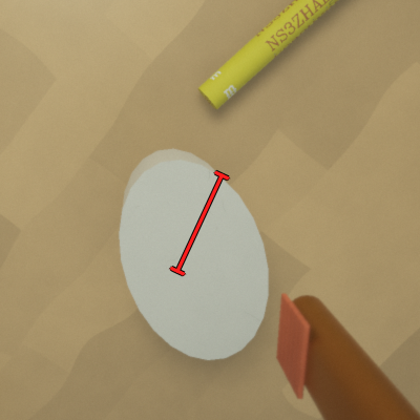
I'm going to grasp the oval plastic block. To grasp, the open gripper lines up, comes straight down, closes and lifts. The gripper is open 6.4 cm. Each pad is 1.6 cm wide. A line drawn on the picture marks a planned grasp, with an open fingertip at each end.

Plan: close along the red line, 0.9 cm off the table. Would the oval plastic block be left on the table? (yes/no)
yes
